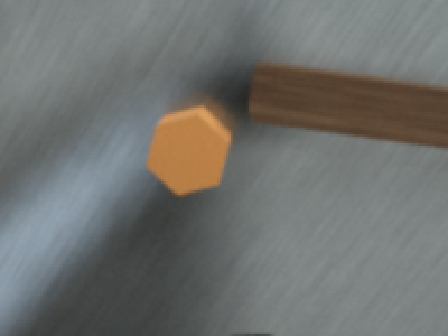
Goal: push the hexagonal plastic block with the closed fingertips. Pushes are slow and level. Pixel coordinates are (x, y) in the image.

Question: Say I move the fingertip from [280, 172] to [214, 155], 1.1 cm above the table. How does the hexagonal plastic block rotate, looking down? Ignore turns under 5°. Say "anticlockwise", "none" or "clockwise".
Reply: none
